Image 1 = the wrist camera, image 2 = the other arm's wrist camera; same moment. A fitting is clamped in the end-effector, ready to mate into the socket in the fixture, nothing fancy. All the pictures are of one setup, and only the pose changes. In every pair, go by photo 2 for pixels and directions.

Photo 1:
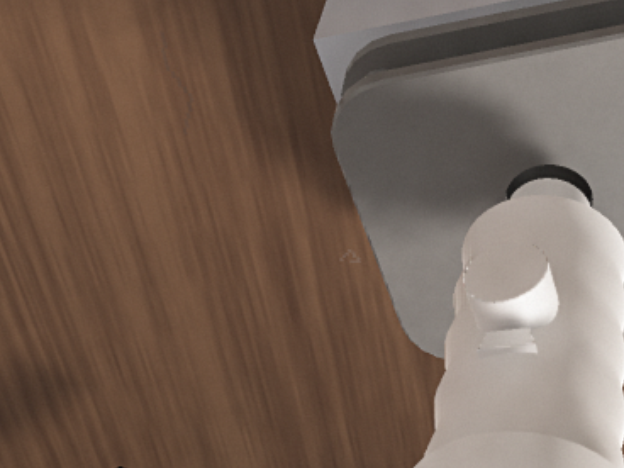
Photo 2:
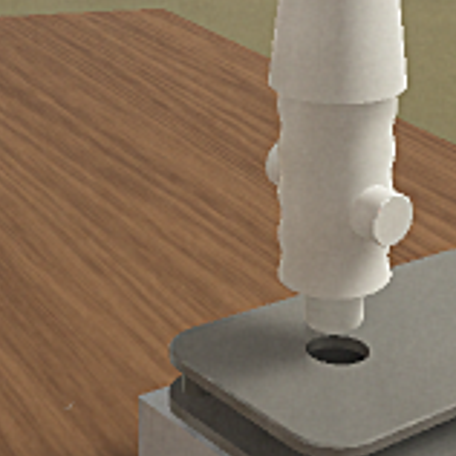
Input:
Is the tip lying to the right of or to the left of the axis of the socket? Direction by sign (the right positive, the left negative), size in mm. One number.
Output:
-1.0

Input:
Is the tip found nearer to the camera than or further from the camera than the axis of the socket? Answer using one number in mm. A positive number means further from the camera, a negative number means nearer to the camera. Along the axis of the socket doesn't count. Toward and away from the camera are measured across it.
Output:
1.8

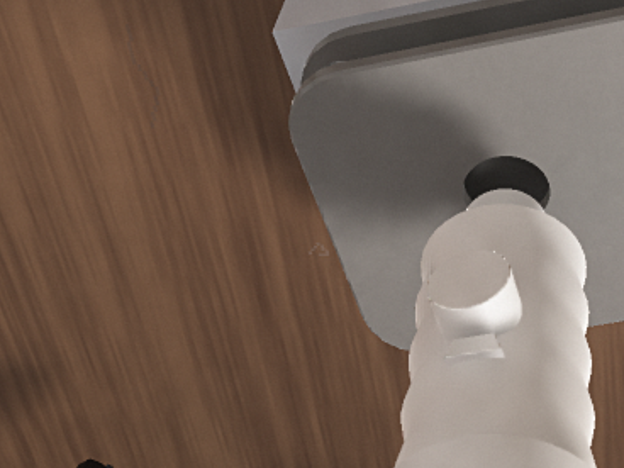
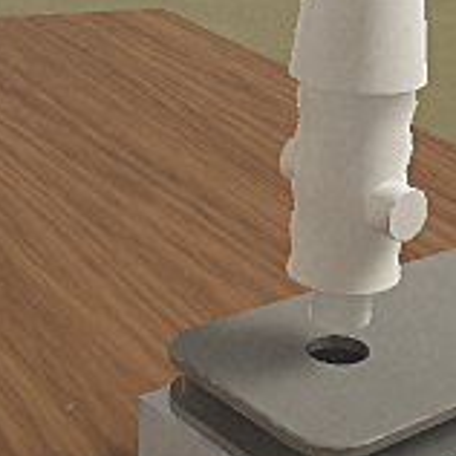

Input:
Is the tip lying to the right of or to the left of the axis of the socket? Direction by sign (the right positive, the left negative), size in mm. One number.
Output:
0.0

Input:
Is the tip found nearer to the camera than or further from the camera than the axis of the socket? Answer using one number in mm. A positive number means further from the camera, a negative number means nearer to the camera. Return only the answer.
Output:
0.0

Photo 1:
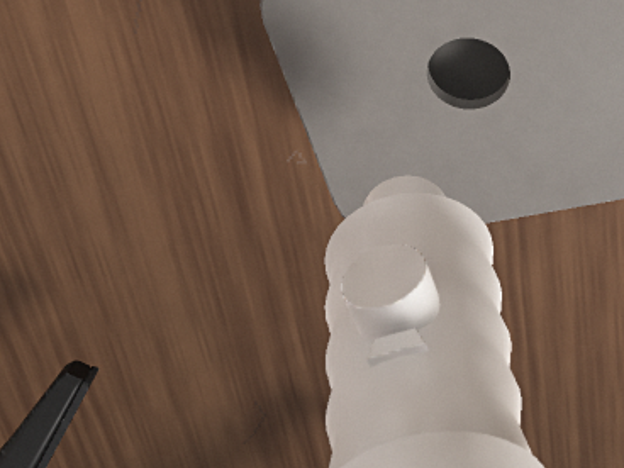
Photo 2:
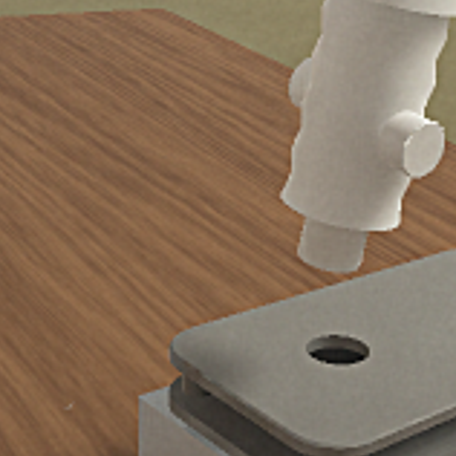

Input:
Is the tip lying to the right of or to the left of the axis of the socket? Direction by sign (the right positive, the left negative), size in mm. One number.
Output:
-2.4

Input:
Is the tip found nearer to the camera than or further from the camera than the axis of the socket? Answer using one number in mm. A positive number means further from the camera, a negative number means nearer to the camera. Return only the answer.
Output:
-8.2

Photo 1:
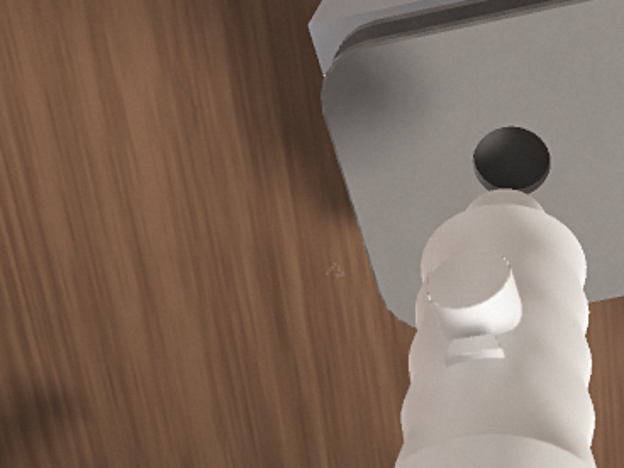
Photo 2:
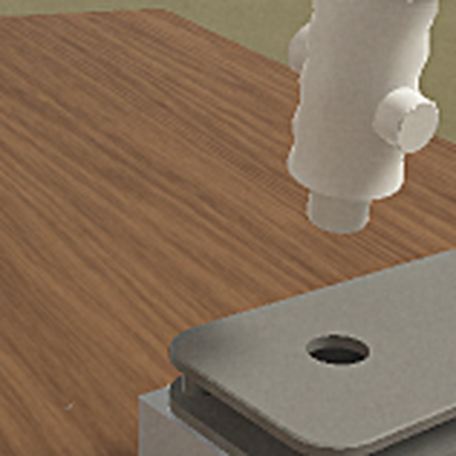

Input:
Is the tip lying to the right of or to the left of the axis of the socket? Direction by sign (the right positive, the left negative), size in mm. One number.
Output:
-1.7

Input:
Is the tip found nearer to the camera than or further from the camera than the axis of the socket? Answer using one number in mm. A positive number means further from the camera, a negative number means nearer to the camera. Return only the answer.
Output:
2.3

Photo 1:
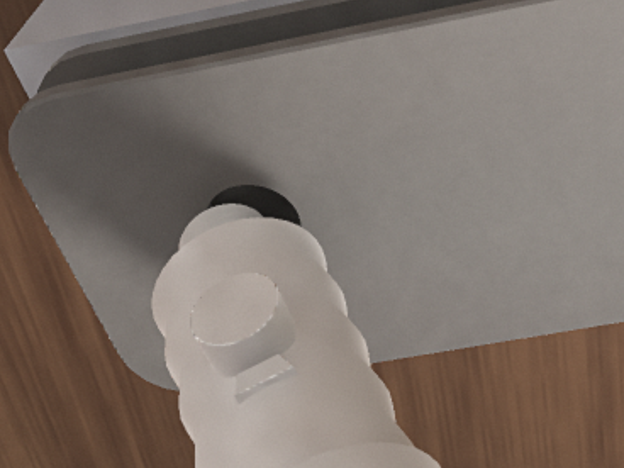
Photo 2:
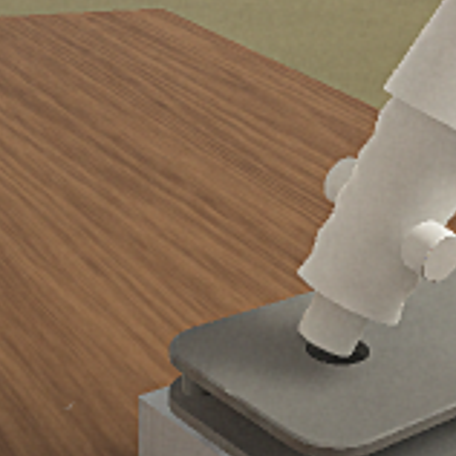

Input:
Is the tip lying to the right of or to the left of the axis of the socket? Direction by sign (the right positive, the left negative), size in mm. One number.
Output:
-2.2

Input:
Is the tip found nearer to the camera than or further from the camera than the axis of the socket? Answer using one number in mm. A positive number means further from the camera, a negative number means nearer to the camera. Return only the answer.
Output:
-1.7

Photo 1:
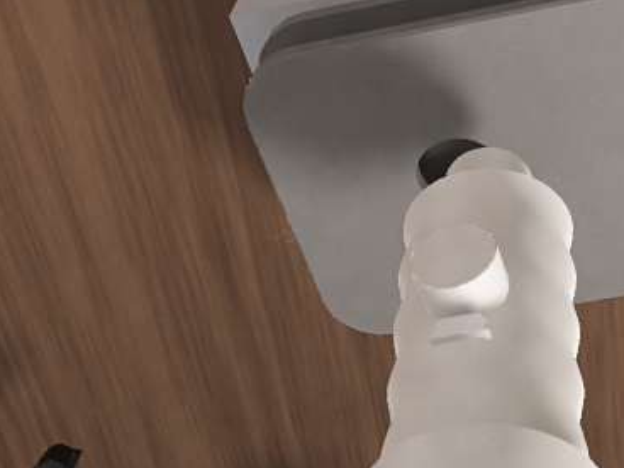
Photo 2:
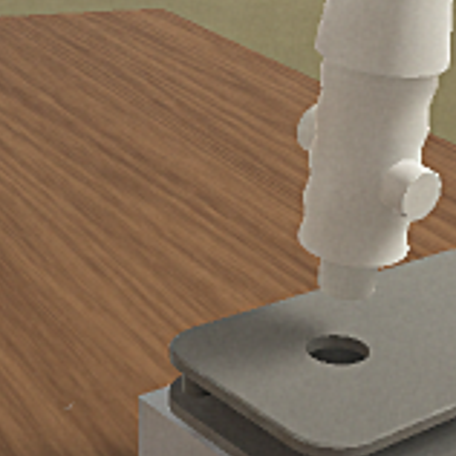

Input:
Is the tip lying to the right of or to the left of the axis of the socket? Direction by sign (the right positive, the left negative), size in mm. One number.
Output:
0.5

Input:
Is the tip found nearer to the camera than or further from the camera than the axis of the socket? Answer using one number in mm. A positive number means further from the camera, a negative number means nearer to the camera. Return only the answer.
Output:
6.5
